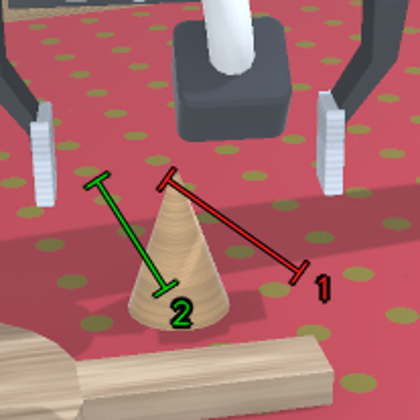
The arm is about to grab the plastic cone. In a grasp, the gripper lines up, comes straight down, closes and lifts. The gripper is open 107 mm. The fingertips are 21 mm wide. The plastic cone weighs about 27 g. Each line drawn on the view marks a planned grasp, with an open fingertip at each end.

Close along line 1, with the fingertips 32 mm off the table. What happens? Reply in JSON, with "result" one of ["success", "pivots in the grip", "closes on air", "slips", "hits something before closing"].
{"result": "closes on air"}
